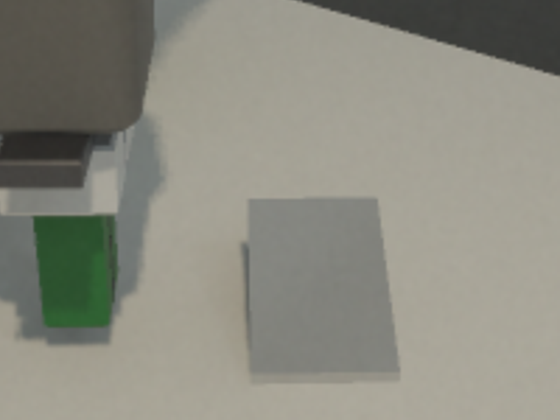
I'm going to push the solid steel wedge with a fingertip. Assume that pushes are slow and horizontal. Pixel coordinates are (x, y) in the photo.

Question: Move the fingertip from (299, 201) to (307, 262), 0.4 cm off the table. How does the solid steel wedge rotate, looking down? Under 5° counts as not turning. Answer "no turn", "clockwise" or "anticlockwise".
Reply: no turn
